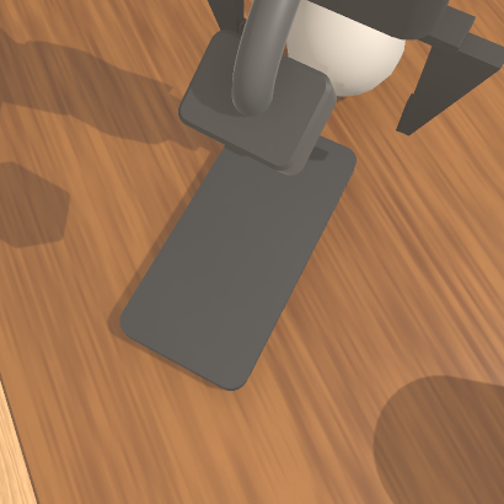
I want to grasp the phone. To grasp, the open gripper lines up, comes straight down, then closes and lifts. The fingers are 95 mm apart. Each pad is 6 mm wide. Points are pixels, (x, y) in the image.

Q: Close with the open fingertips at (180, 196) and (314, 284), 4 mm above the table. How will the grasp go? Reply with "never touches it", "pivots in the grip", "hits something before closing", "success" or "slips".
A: success
